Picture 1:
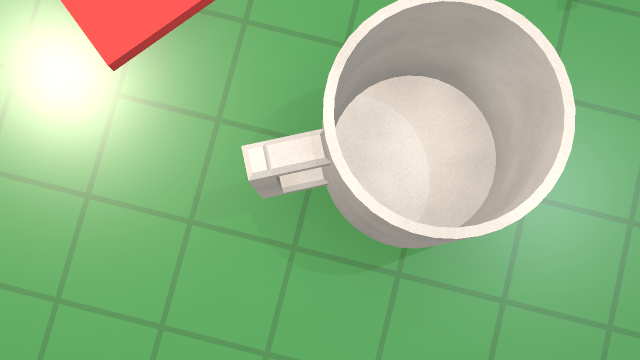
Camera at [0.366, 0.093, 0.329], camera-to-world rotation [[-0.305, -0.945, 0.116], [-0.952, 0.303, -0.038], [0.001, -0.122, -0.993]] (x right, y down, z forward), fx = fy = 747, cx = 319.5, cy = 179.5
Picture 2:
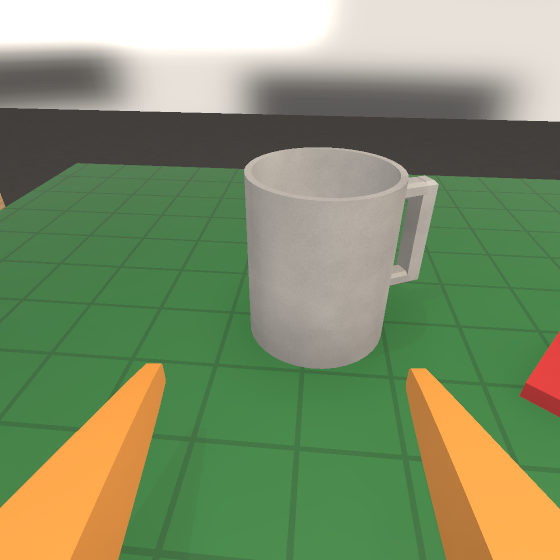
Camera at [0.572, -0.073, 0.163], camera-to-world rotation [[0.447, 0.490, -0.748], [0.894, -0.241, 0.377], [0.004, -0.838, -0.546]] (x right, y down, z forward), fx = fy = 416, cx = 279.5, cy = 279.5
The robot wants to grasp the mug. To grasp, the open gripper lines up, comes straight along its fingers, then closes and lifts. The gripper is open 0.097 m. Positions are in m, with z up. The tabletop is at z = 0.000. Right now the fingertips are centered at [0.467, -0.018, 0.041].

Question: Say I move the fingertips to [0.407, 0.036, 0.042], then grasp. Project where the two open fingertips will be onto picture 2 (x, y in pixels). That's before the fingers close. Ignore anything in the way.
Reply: [233, 268] and [408, 271]

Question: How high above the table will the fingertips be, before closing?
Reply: 0.042 m

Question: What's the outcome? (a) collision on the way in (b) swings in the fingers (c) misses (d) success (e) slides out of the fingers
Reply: d

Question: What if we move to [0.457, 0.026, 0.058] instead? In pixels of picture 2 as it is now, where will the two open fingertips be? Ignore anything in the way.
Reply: [252, 296] and [476, 299]

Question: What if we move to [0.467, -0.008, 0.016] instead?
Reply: [193, 405] and [414, 410]

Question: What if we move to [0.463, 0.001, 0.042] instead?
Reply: [204, 349] and [434, 353]

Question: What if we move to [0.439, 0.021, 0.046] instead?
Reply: [229, 300] and [432, 303]

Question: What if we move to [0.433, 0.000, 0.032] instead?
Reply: [185, 328] and [384, 332]

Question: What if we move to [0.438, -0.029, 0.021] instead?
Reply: [130, 370] and [338, 374]

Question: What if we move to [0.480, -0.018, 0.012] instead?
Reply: [181, 442] and [416, 447]
